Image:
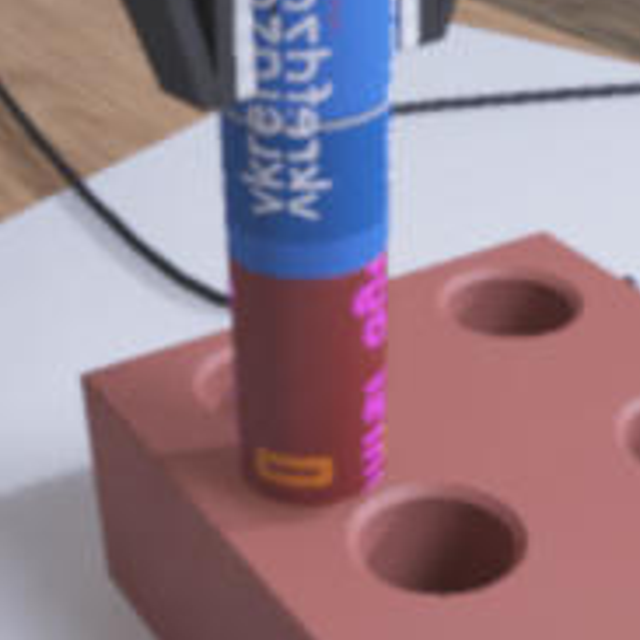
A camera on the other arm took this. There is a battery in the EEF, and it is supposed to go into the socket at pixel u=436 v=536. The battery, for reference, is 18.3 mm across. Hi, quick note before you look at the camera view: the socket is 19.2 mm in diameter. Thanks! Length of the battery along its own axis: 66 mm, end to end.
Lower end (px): (311, 464)
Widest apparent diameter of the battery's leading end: 144 px
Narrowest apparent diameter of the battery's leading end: 84 px
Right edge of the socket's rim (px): (517, 537)
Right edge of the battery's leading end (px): (384, 465)
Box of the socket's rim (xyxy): [357, 488, 517, 587]
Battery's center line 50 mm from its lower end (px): (303, 68)
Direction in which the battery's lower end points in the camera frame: [0.03, 0.76, 0.65]
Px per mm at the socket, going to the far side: 5.2
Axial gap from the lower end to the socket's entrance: 0.18 cm
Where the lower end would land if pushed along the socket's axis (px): (311, 476)
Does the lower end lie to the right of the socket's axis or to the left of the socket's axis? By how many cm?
Left, 1.55 cm
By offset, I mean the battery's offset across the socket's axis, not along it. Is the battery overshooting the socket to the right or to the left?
left
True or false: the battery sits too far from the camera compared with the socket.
True
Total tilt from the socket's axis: 0 degrees
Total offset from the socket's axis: 1.95 cm
